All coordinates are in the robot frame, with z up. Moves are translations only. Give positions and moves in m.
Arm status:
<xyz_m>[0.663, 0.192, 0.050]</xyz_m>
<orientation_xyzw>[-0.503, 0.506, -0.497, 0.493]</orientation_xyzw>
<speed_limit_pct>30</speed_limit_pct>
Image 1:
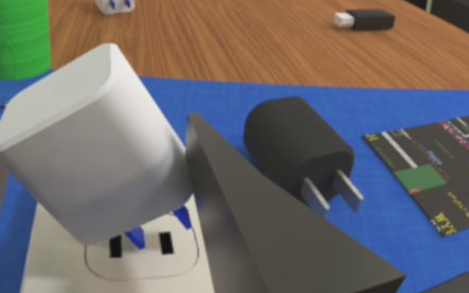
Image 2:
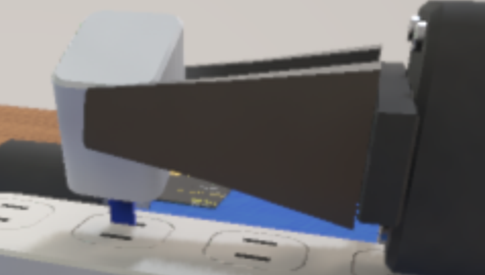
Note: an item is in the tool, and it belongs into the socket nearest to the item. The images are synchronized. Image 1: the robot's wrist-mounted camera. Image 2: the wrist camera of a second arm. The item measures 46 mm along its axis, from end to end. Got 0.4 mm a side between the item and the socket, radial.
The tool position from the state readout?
[0.663, 0.192, 0.050]
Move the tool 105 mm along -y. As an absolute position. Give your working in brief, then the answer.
Now at [0.663, 0.192, 0.050]
Move by [0.000, -0.105, 0.000]
x: 0.663 + 0.000 = 0.663
y: 0.192 - 0.105 = 0.087
z: 0.050 + 0.000 = 0.050
Answer: [0.663, 0.087, 0.050]
